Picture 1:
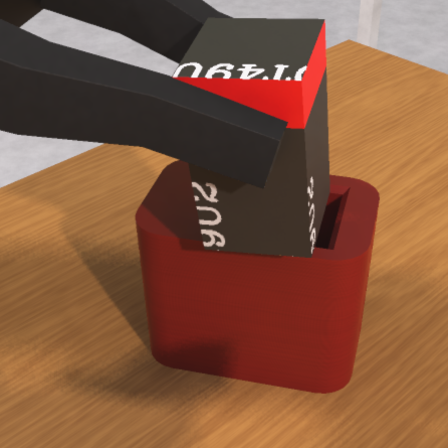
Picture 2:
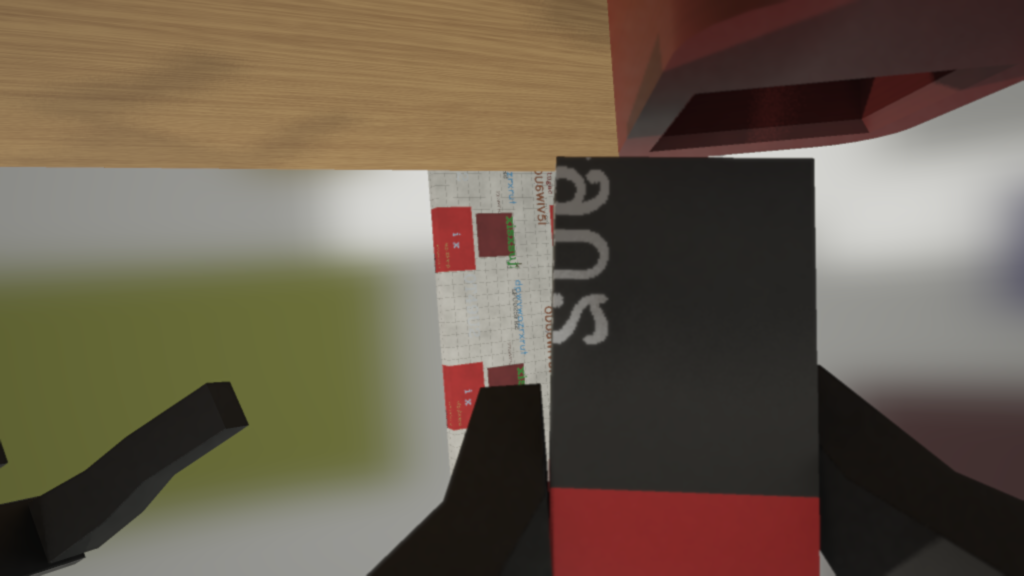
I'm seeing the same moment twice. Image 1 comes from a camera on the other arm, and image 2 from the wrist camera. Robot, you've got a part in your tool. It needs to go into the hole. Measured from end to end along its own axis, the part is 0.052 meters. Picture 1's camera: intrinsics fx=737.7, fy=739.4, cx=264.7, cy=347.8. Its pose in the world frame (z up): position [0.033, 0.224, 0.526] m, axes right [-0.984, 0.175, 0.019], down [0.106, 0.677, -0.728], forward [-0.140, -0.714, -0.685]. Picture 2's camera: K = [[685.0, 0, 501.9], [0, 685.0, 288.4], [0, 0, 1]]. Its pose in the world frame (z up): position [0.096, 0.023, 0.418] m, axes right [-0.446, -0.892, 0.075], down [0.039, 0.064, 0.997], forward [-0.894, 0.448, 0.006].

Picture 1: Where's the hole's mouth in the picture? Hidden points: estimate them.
[285, 208]
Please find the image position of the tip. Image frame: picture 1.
[269, 219]
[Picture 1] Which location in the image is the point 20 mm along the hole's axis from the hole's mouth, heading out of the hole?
[288, 151]
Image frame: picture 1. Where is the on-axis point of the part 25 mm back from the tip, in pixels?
[261, 144]
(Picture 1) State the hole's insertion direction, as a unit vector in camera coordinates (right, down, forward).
[-0.02, 0.73, 0.69]
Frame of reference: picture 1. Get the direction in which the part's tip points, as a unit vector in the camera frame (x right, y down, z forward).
[0.09, 0.68, 0.73]
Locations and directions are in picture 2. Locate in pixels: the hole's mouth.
[797, 116]
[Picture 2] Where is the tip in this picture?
[662, 185]
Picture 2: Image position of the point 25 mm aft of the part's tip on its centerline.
[661, 362]
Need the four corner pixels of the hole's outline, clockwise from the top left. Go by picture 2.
[707, 96], [989, 70], [862, 131], [662, 148]
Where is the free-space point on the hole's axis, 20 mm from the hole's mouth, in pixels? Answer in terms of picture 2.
[807, 257]
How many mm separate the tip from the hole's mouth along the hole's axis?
8.3 mm
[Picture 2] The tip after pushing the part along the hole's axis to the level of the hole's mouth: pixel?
[658, 127]
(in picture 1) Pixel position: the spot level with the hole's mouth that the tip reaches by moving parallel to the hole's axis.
[268, 243]
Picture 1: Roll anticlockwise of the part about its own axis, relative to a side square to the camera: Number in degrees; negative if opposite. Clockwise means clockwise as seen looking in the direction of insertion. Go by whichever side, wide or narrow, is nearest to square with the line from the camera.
-16
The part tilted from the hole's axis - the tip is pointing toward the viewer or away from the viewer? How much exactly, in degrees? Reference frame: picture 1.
4° away
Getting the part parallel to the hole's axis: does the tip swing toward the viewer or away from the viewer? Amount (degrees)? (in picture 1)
4° toward
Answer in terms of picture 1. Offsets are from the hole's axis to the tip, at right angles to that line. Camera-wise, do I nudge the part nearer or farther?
farther
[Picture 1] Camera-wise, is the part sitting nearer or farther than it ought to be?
nearer
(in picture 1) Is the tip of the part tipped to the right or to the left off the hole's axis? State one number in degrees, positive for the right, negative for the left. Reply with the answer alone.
6
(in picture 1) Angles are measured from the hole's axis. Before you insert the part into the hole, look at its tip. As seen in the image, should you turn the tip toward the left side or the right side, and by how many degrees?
The left side, 6 degrees
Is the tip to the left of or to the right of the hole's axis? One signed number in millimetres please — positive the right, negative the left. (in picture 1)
-4.8
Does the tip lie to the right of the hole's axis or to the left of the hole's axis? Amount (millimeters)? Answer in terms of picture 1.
4.8 mm left
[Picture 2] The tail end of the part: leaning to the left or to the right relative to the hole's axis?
Left
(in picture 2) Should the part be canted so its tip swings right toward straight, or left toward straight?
Left
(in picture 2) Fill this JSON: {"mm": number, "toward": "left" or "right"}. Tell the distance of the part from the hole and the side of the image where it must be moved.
{"mm": 18.7, "toward": "right"}
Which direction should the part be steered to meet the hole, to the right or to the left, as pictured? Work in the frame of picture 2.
It should be steered to the right.
